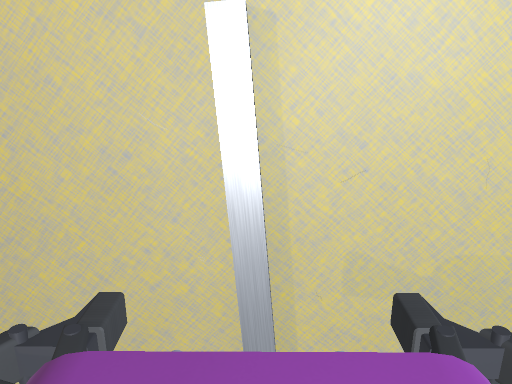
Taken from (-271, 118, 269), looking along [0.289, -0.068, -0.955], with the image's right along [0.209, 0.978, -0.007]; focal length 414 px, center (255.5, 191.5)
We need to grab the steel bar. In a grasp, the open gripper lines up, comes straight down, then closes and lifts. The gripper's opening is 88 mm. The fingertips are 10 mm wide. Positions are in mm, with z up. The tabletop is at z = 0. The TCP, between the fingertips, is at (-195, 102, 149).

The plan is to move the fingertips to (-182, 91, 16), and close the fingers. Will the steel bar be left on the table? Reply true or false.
false
